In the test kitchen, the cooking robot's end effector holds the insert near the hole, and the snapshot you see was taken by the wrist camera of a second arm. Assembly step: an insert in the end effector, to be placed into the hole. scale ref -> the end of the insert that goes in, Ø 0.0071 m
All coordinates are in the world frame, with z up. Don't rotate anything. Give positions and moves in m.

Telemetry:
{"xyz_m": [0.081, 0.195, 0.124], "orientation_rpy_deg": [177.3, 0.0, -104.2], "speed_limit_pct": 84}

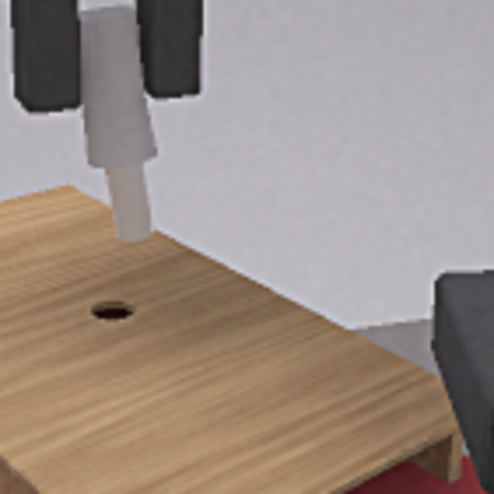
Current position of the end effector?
[0.081, 0.195, 0.124]
